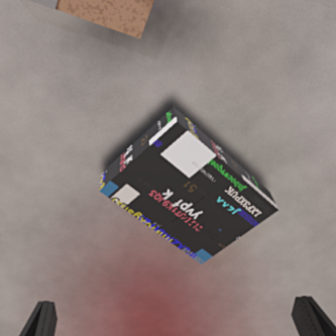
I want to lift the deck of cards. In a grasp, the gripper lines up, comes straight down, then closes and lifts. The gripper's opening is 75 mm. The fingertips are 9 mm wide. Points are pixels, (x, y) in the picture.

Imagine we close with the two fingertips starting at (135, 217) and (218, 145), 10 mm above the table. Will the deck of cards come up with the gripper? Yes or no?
Yes
